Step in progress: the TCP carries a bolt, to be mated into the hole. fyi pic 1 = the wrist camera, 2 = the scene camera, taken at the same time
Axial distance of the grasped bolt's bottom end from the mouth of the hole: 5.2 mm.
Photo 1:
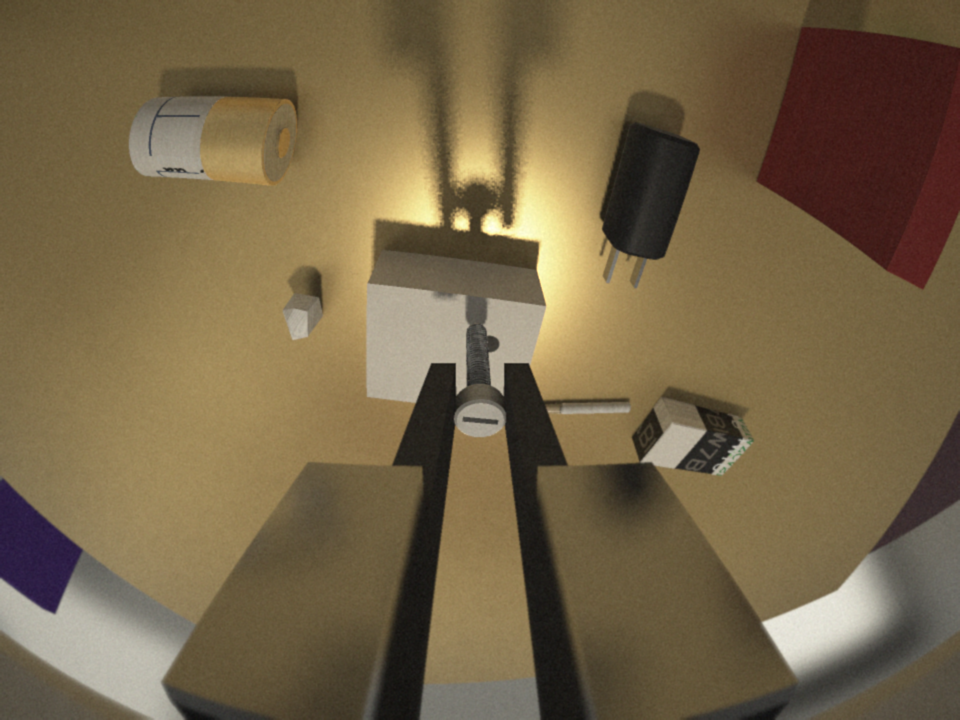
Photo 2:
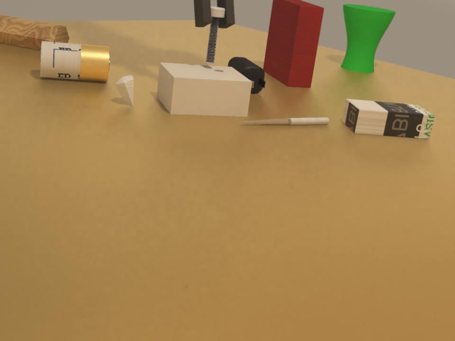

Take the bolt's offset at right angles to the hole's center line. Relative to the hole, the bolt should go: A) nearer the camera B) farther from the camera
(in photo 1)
B
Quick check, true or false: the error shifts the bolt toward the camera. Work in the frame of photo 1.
True
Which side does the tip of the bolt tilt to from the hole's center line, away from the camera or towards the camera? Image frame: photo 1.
away
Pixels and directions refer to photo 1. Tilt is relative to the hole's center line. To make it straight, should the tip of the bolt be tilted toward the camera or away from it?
The tip should be tilted 2° toward the camera.
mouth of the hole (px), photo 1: (489, 344)
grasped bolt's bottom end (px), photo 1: (476, 331)
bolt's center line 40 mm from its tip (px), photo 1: (479, 402)
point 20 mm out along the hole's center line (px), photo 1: (490, 376)
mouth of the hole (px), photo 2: (218, 70)
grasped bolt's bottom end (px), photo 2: (210, 62)
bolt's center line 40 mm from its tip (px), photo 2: (215, 17)
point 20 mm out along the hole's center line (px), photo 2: (221, 48)
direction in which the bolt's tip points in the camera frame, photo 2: [-0.13, 0.95, 0.30]
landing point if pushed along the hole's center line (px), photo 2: (209, 68)
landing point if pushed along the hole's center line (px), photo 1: (476, 324)
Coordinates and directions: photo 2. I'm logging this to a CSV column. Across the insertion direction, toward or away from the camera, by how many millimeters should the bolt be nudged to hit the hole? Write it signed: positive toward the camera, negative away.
6.3
